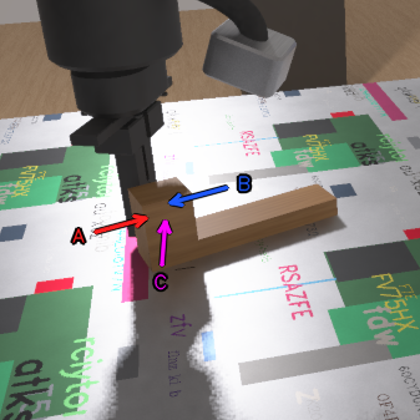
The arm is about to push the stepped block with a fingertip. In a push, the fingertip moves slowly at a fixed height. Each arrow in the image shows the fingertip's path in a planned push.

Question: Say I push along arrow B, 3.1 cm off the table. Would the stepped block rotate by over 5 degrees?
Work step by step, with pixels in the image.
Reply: The push goes from (226, 187) to (171, 202).
In the image, it goes mostly left.
The center of mass is at (213, 220). Projected to the push's height, it's at (210, 194).
The push's line passes through the center of mass.
Pushing left, through the center of mass, slides it with almost no turn.
Answer: No.
